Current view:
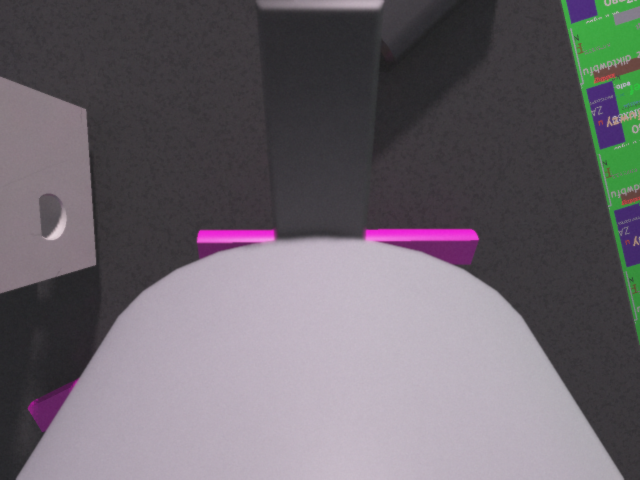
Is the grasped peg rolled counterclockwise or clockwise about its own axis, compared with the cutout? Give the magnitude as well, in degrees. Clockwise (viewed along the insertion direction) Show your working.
Across its tip, its midline runs from (198, 233) to (202, 265)
Matched to the cutout, that would run from (200, 230) to (201, 268)
So it's rolled about 26° counterclockwise
Answer: 26° counterclockwise
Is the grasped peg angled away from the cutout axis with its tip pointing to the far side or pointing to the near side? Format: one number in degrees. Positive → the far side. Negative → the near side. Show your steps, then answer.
Tip at (200, 249)
50 mm back along its center line: (379, 247)
If it were straight, that would be at (384, 249)
The difference has a component of 3.6 px to the far side
At about 0.6 px/mm, that's 3.6 / 0.6 = 6.0 mm
Its rear end leans asin(6.0 / 50) = 7° that way, so its tip points to the near side
Answer: -7
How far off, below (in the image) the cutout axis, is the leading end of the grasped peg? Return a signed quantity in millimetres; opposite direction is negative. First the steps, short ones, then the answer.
Tip at (200, 249), cutout at (50, 216)
Gap along the axis ≈ 34.8 mm
Pushed straight in, it lands at (72, 249)
Its miss has a component of 32.7 px toward the bottom of the picture
Scale that way ≈ 3.83 px/mm
Offset = 32.7 / 3.83 = 8.5 mm
Answer: +8.5
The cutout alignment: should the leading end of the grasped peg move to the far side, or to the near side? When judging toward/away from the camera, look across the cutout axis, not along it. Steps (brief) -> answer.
Tip at (200, 249), cutout at (50, 216)
Gap along the axis ≈ 34.8 mm
Pushed straight in, it lands at (72, 249)
Its miss has a component of 21.5 px to the far side
Scale that way ≈ 2.61 px/mm
Offset = 21.5 / 2.61 = 8.2 mm
Answer: near side
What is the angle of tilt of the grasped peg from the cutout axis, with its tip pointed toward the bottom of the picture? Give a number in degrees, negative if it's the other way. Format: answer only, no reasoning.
0
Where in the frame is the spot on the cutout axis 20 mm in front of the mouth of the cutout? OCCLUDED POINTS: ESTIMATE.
(130, 216)
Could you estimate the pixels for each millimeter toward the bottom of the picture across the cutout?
4.0
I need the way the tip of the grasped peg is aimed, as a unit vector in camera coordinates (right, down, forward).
[-0.99, 0.01, -0.12]
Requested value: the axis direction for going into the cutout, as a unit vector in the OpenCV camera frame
[-1.00, 0.00, 0.00]
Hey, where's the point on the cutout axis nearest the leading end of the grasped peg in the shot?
(190, 216)
